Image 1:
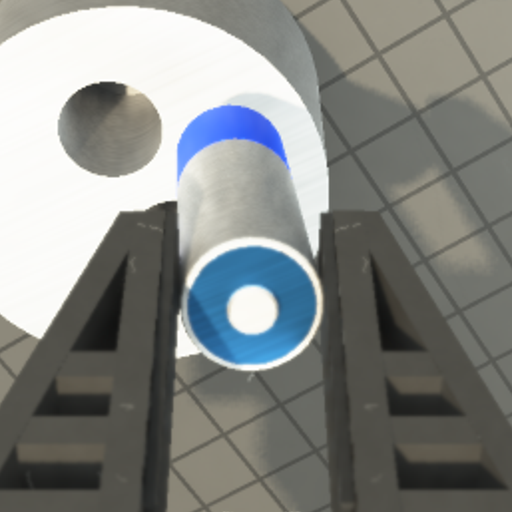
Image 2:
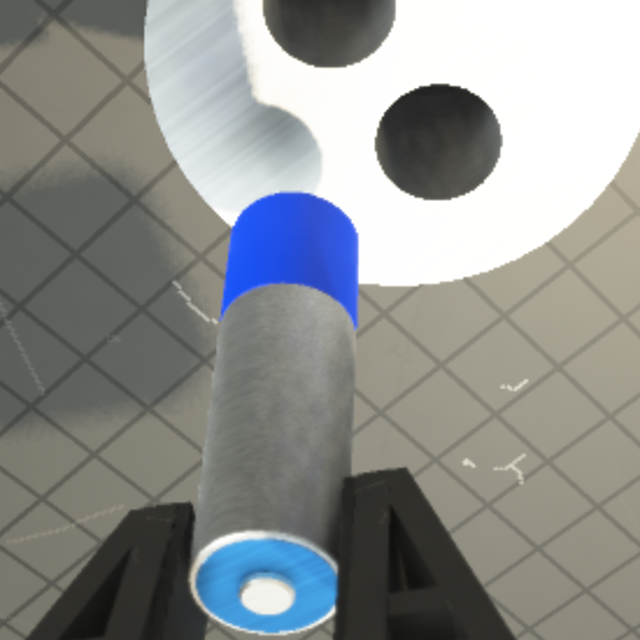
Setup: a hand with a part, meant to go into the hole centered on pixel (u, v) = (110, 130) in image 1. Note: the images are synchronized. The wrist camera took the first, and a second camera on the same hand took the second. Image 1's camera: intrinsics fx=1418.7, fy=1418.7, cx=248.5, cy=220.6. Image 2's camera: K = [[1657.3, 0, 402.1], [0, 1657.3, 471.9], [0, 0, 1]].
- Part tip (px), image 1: (230,156)
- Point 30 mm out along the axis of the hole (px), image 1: (89,232)
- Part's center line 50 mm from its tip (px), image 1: (252,306)
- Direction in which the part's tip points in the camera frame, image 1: [-0.06, -0.34, 0.94]
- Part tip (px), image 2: (295,242)
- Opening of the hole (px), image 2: (438,143)
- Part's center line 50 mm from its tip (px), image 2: (267,587)
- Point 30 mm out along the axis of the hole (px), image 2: (451,274)
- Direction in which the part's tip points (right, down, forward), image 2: [0.01, -0.72, 0.70]
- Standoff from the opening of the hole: 13.4 mm
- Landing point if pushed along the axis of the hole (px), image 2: (298,186)
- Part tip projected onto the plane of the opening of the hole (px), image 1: (231,115)
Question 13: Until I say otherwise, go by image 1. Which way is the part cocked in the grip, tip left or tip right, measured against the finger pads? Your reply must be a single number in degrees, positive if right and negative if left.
-3.2
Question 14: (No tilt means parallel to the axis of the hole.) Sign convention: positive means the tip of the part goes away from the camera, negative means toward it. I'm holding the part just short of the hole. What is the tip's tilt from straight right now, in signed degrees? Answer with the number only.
8.8
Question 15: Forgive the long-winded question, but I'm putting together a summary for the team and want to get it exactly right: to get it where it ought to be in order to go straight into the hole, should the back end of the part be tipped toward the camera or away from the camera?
Away
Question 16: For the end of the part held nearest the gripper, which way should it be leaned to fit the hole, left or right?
left
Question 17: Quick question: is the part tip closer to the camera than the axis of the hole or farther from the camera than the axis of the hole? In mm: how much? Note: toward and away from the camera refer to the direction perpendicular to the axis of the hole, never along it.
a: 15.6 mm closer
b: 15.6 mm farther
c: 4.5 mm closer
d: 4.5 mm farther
c
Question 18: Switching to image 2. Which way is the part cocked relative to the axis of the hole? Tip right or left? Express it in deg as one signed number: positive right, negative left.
1.7
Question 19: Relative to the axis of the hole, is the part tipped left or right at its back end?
Left
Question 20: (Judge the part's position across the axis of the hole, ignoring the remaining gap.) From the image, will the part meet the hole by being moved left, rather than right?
No
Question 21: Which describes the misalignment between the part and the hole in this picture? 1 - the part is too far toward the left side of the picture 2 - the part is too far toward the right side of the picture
1
